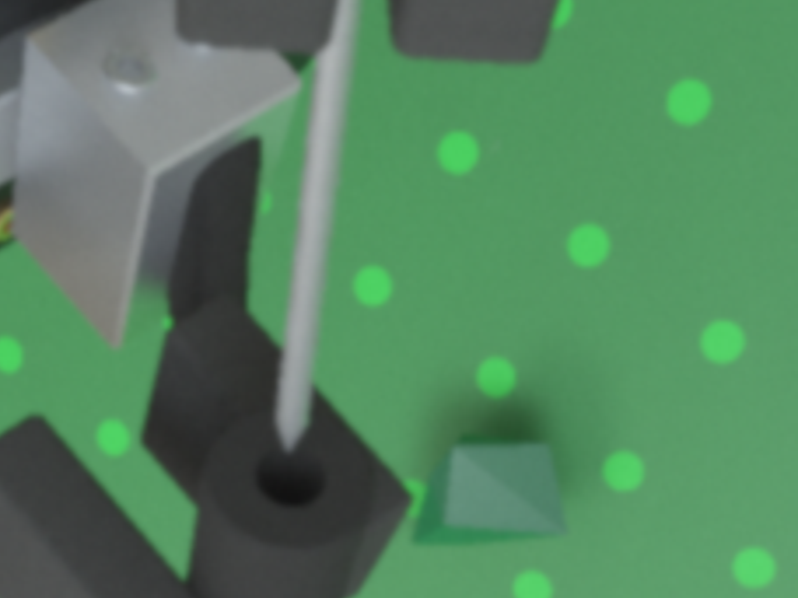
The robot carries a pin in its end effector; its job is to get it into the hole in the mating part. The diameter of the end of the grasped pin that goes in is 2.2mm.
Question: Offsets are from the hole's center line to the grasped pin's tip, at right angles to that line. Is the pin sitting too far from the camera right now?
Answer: Yes
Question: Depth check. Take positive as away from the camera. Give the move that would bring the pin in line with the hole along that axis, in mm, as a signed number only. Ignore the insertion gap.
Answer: -2
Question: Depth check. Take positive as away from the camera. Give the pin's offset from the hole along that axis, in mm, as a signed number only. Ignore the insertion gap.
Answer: +2
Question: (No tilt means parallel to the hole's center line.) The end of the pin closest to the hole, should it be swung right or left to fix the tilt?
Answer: It should be swung left.
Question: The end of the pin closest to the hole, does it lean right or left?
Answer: It leans right.
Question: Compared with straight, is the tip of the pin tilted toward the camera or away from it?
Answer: The tip is tilted 7° toward the camera.
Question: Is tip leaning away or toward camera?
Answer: toward
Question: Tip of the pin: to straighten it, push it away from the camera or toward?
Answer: Away
